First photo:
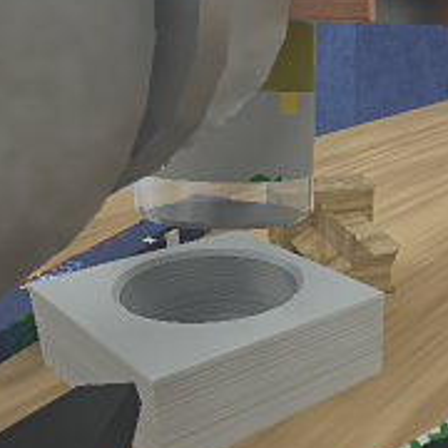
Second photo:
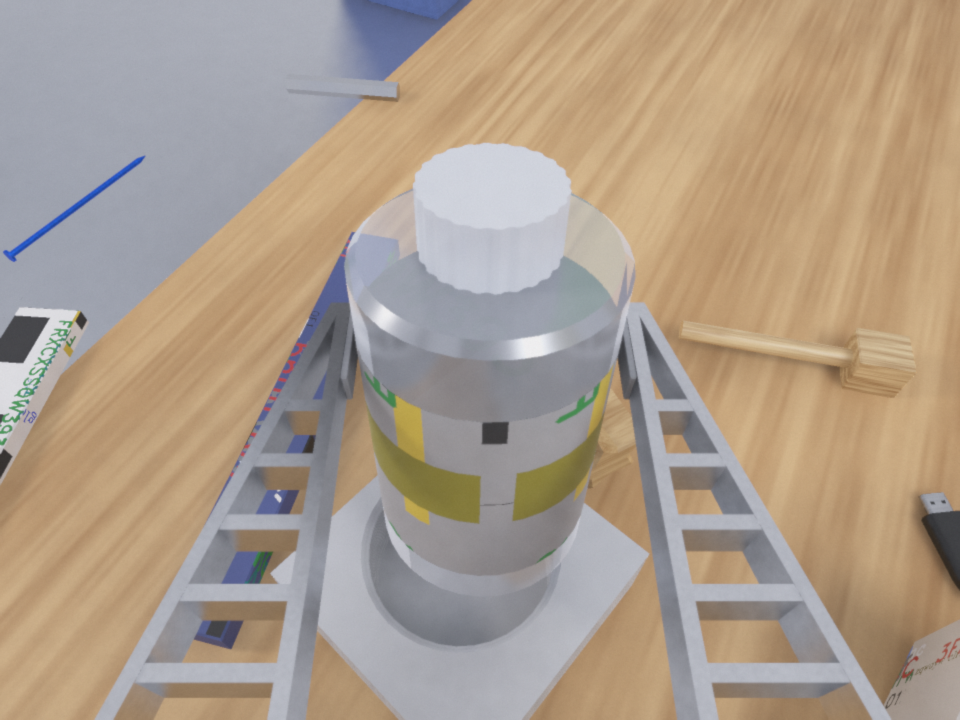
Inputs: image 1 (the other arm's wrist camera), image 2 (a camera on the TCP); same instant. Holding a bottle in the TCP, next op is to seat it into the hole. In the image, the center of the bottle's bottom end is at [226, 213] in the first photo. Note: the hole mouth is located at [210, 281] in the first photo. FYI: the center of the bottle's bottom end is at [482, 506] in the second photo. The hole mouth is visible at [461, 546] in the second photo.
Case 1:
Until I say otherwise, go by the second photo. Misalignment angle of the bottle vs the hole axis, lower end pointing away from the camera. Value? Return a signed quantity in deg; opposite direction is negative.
-7
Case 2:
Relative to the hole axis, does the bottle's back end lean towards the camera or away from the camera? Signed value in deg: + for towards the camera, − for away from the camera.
-7
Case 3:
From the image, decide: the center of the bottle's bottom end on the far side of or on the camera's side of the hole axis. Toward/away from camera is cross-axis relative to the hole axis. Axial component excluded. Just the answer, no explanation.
far side
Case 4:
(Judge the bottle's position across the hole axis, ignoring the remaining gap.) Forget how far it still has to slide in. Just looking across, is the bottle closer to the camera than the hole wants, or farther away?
farther away
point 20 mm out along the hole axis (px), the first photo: [204, 214]
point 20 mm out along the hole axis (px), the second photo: [459, 516]
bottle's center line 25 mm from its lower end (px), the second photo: [483, 447]
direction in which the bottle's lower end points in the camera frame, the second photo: [-0.01, 0.70, 0.72]
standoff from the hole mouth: 19.7 mm
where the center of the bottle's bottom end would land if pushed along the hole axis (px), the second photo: [481, 536]
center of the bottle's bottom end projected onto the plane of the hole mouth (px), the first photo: [231, 278]
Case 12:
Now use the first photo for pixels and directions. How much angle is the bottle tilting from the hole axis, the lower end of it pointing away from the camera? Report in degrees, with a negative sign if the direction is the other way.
-7
